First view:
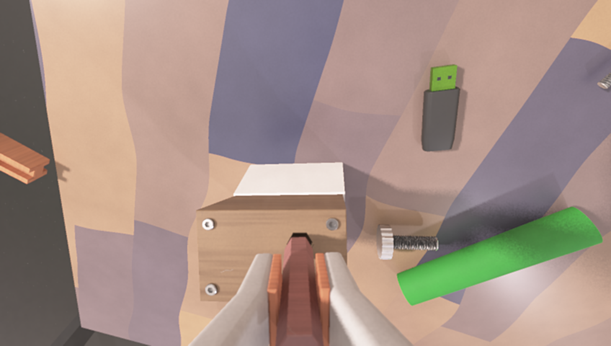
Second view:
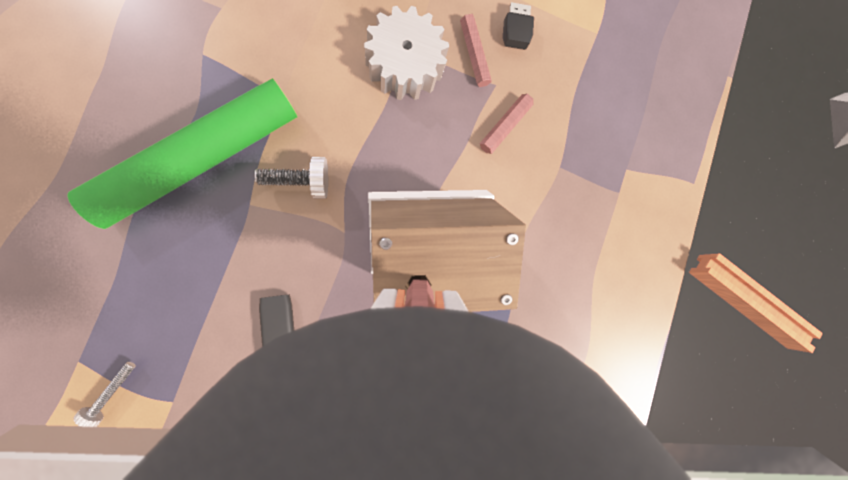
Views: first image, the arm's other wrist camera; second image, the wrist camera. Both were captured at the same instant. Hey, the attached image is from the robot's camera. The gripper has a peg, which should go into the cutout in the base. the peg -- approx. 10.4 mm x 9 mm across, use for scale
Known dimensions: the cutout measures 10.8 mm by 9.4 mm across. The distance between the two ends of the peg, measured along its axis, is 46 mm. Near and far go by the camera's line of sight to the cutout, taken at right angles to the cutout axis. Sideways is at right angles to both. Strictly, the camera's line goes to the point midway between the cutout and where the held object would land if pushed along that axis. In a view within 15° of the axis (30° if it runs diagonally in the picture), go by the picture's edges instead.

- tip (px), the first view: (298, 248)
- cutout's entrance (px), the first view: (300, 244)
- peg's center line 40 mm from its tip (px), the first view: (299, 331)
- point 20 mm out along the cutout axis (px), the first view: (292, 264)
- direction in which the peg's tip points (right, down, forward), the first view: [-0.02, -0.20, 0.98]
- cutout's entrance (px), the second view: (418, 285)
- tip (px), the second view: (420, 291)
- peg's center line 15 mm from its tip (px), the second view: (419, 305)
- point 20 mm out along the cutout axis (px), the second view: (425, 311)
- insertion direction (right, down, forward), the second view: [-0.13, -0.34, 0.93]
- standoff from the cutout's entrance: 4.7 mm
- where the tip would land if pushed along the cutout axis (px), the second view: (418, 285)
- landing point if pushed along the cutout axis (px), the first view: (300, 244)

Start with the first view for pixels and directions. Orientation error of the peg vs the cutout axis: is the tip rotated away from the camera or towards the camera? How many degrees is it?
towards, 5 deg

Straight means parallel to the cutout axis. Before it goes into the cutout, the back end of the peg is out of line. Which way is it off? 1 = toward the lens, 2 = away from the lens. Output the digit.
2

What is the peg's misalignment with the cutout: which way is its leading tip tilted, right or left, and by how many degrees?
Left, 10 degrees

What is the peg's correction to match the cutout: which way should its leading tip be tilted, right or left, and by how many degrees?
Right, 10 degrees
